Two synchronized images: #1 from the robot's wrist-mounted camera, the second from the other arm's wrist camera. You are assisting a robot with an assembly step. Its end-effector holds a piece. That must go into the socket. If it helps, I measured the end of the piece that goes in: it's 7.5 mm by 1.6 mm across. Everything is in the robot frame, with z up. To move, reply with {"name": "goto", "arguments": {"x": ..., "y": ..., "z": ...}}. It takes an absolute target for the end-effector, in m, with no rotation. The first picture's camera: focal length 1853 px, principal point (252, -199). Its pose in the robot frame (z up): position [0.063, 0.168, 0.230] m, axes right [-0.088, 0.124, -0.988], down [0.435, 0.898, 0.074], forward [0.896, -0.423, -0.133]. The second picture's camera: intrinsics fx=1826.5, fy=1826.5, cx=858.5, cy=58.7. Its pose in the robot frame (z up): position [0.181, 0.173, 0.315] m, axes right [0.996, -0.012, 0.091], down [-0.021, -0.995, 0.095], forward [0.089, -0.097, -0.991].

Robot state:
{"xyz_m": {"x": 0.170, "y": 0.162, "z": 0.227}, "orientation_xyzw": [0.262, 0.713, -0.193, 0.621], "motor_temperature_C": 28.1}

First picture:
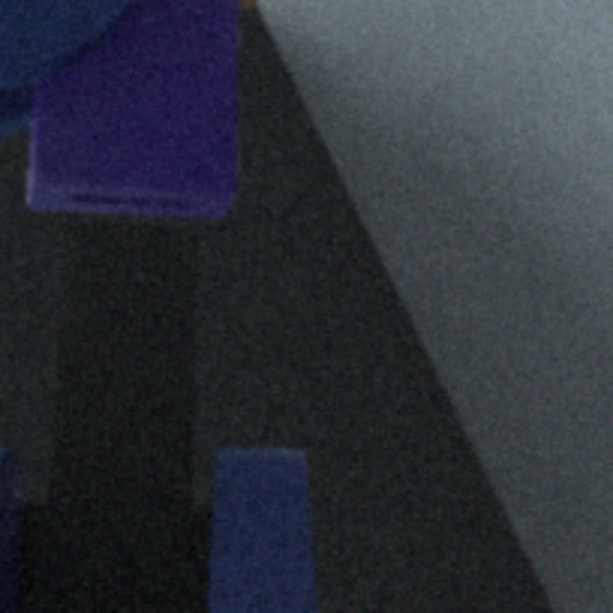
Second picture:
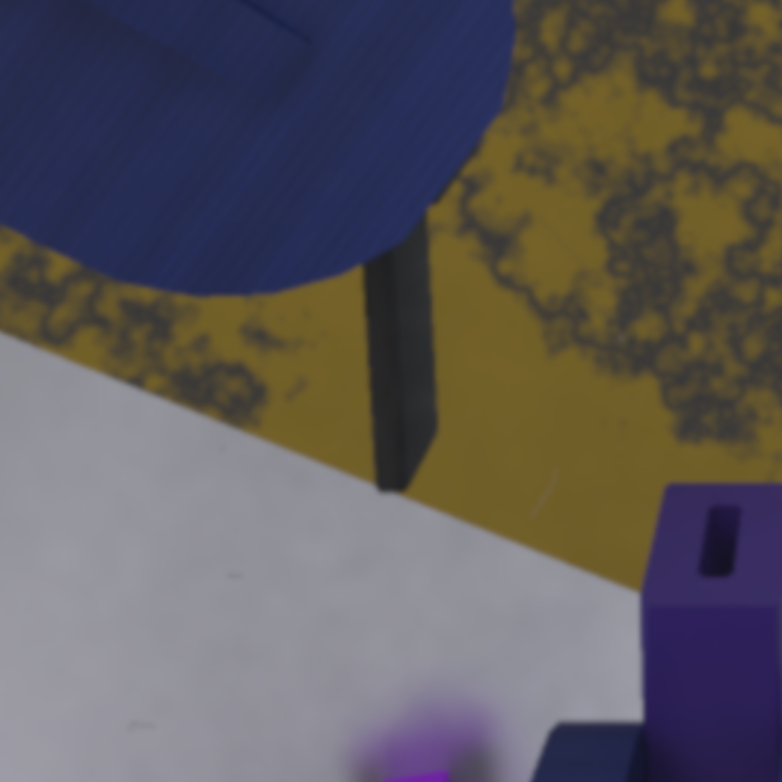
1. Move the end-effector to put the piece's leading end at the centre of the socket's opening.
{"name": "goto", "arguments": {"x": 0.185, "y": 0.157, "z": 0.226}}

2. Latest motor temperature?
28.1 C
